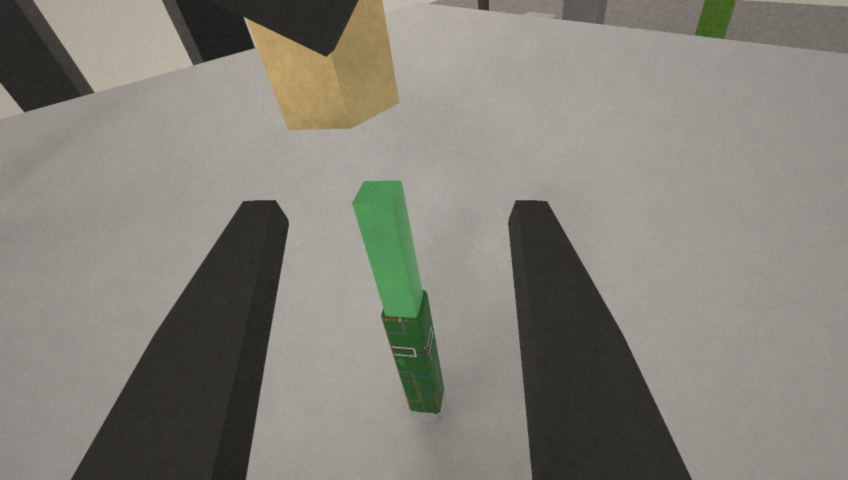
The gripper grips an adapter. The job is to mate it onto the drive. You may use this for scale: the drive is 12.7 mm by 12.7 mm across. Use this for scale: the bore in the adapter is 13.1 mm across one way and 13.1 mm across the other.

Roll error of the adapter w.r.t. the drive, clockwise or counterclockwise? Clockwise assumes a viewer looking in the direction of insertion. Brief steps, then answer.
Across its bottom, its midline runs from (288, 107) to (395, 103)
Matched to the drive, that would run from (288, 108) to (396, 103)
So it's rolled about 2° clockwise
Answer: clockwise
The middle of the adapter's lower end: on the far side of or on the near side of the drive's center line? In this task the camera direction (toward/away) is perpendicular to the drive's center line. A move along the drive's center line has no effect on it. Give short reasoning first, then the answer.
Bottom at (340, 105), drive at (377, 192)
Gap along the axis ≈ 29.8 mm
Pushed straight on, it lands at (367, 206)
Its miss has a component of 11.0 px to the near side
Scale that way ≈ 1.87 px/mm
Offset = 11.0 / 1.87 = 5.9 mm
Answer: near side
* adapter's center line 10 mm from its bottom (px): (328, 62)
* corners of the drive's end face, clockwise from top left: (363, 180), (402, 180), (392, 205), (351, 204)
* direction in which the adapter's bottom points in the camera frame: [0.11, 0.76, 0.64]
